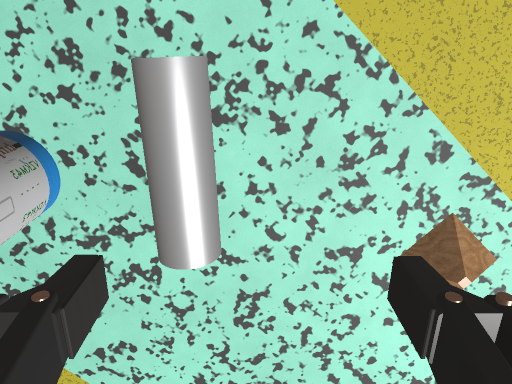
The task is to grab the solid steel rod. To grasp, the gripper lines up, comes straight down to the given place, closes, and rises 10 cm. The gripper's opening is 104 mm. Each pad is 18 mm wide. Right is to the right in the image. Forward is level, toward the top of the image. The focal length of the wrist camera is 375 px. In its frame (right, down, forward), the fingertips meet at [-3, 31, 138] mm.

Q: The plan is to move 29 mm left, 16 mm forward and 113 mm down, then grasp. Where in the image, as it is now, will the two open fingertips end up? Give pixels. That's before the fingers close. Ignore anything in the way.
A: [121, 155] and [286, 157]

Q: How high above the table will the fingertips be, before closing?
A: 9 mm

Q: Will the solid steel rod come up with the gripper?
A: Yes

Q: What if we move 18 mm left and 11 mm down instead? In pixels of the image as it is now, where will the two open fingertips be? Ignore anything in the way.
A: [70, 259] and [334, 260]

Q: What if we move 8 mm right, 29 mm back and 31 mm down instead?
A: [155, 293] and [375, 294]
